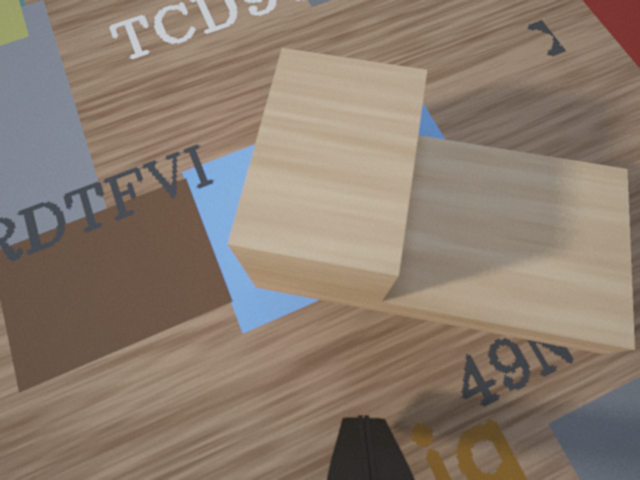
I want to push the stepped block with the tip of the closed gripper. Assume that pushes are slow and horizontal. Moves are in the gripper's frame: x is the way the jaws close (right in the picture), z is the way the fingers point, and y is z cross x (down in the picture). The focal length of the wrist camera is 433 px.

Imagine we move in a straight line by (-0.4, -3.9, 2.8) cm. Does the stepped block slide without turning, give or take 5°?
No.
